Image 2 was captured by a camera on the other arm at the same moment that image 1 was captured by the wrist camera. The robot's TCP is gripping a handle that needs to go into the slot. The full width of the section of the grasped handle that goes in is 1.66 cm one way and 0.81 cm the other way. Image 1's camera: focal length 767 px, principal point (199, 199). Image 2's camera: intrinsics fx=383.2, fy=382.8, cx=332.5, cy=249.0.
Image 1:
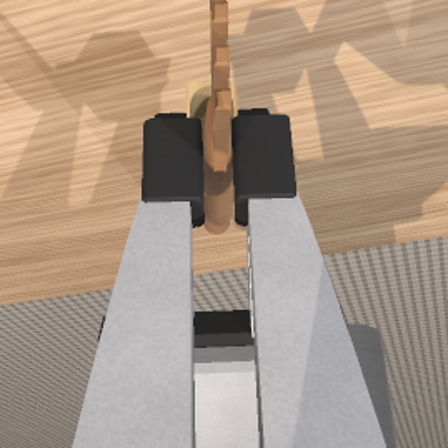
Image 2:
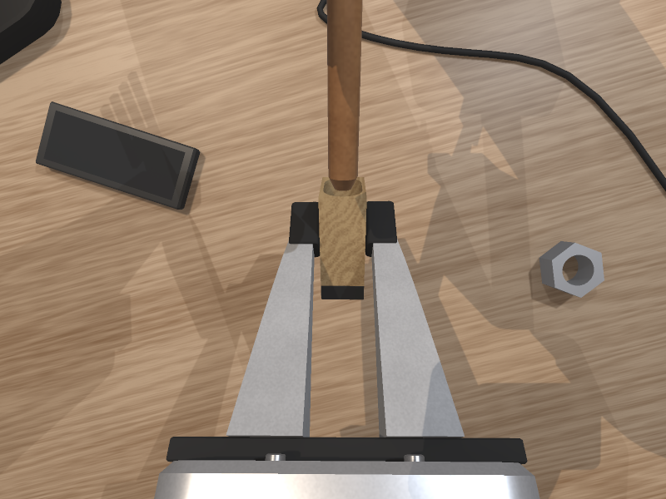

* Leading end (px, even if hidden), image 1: (216, 209)
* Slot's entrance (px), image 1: (212, 118)
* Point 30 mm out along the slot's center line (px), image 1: (211, 91)
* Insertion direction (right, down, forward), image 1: [0.03, 0.16, 0.99]
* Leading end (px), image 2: (343, 185)
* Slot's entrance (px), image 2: (342, 186)
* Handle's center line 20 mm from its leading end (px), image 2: (343, 113)
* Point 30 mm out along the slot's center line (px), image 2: (343, 101)
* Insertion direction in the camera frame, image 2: [0.01, 0.89, 0.45]
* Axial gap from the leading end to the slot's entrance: 10.3 mm
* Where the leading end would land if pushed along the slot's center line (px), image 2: (342, 218)
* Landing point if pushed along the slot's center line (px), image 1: (216, 214)
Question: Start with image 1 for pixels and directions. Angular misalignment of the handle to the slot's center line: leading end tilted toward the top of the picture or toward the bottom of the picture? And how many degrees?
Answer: 0 deg
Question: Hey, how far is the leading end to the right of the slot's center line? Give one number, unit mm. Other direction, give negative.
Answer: 1.2
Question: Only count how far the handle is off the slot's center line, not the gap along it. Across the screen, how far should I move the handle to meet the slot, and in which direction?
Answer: 1.2 mm to the left
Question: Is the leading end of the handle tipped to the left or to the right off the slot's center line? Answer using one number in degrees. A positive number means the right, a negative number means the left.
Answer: 0
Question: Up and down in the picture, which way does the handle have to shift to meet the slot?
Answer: Up
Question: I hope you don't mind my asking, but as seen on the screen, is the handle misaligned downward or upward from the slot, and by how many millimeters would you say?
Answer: Downward, 31.6 mm
